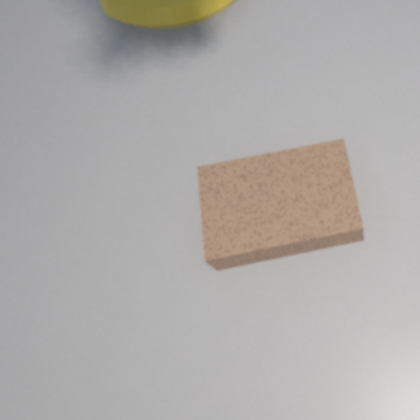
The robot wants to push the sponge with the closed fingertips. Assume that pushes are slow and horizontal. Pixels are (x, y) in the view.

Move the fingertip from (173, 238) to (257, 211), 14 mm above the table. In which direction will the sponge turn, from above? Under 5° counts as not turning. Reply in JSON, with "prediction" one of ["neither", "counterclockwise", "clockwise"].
{"prediction": "neither"}
